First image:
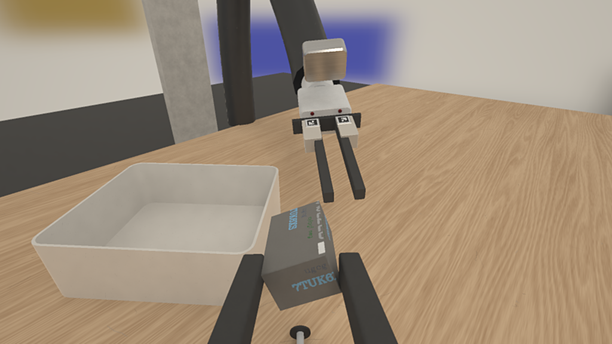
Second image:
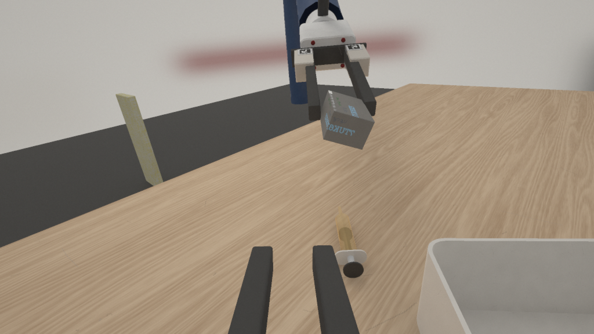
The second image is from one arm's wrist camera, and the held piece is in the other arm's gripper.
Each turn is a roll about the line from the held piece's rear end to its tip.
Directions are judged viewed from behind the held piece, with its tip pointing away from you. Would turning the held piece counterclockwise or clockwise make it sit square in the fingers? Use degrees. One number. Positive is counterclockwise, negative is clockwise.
-21
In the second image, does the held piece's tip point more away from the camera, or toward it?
toward
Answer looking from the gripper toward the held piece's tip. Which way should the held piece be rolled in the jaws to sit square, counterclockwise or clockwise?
clockwise
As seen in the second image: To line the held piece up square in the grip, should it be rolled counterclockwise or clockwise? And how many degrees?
21° counterclockwise
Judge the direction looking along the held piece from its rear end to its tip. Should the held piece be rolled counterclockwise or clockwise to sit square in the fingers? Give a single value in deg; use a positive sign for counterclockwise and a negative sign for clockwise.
-21
